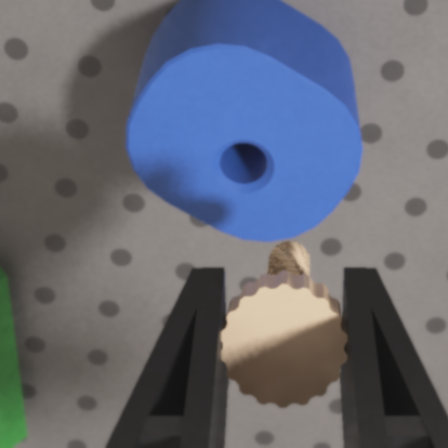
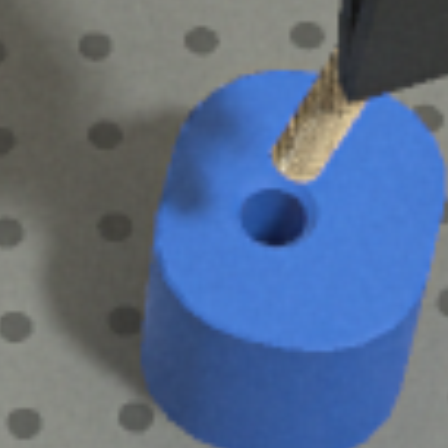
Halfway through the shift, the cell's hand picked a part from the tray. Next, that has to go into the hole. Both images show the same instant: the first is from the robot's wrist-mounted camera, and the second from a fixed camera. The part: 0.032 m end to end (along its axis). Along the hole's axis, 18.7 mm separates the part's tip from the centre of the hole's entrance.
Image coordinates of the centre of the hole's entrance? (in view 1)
(243, 167)
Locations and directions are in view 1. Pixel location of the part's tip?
(289, 259)
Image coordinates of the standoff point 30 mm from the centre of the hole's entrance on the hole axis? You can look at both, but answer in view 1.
(234, 301)
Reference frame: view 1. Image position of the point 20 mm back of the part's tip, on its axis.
(286, 308)
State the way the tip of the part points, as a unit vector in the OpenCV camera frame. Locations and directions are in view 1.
[0.02, -0.16, 0.99]
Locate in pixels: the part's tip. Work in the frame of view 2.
(294, 162)
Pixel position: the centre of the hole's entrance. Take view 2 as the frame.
(274, 211)
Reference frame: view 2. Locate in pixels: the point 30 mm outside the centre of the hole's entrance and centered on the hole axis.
(304, 30)
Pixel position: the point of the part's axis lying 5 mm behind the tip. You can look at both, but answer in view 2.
(317, 127)
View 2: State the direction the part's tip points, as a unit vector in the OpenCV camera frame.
[-0.34, 0.54, 0.77]
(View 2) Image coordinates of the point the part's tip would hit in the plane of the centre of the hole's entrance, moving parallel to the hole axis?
(275, 270)
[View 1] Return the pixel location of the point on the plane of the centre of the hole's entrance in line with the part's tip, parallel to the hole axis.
(288, 181)
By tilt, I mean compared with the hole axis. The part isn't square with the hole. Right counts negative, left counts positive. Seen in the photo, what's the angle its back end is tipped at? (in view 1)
2°
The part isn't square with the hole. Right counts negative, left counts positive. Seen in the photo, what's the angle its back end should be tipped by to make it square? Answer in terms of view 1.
-2°
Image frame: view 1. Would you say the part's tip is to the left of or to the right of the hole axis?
Right
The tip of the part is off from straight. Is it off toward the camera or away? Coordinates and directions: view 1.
away
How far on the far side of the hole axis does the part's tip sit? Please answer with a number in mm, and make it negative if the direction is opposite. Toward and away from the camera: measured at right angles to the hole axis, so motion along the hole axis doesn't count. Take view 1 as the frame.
2.0
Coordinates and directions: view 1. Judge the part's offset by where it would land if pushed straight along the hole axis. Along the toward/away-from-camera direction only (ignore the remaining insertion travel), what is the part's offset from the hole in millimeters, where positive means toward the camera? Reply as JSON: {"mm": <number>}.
{"mm": -2.0}
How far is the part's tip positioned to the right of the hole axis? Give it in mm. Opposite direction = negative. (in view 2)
1.1
